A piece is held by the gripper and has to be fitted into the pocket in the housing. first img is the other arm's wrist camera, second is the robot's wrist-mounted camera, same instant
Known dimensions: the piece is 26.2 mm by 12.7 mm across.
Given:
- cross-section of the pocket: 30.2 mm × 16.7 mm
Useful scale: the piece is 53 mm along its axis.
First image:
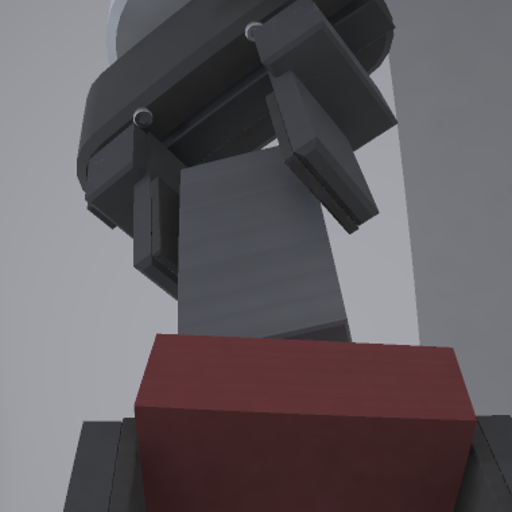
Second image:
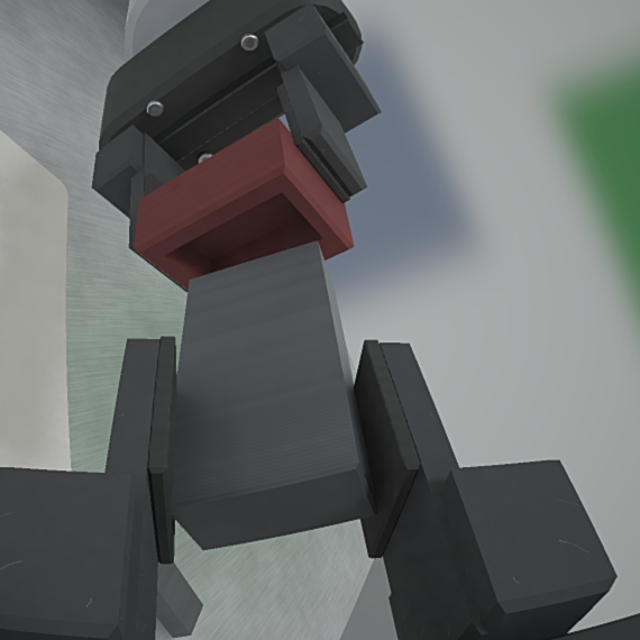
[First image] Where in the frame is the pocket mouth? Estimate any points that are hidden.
(297, 416)
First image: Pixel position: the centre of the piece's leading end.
(271, 367)
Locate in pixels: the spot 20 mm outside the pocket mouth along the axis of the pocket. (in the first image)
(297, 341)
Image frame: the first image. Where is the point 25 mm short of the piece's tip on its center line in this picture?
(259, 262)
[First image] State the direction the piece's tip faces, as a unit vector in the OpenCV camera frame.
[0.12, 0.75, -0.65]
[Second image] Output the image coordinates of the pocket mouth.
(243, 246)
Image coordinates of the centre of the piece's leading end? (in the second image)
(263, 284)
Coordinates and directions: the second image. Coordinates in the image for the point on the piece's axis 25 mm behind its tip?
(266, 371)
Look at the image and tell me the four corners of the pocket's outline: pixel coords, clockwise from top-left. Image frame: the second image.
(164, 255), (282, 192), (323, 238), (211, 292)
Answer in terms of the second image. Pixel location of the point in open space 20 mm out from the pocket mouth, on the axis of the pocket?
(247, 323)
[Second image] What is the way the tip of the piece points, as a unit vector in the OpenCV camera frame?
[-0.04, -0.60, 0.80]
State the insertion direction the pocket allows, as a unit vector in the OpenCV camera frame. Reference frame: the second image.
[-0.07, -0.80, 0.60]
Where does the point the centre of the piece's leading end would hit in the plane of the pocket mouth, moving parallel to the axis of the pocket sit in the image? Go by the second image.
(259, 238)
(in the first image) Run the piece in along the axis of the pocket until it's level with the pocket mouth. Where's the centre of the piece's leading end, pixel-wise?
(268, 416)
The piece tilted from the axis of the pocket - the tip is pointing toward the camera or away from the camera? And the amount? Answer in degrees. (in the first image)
15 degrees away
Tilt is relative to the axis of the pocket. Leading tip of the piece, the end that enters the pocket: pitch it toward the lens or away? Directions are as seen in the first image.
Toward the lens
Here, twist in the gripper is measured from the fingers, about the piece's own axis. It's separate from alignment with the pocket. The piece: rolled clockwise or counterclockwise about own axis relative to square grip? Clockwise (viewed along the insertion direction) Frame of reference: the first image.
counterclockwise
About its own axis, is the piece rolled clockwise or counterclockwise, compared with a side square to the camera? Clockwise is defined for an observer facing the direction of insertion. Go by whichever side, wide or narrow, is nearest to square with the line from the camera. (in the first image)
clockwise
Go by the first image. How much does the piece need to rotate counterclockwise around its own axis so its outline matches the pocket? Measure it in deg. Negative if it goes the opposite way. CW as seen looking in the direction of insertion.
15
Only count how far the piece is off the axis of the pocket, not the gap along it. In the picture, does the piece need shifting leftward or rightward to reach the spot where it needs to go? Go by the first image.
It needs shifting rightward.
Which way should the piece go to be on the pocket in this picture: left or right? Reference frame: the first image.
right
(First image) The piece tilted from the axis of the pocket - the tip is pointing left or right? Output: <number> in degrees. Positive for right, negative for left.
7
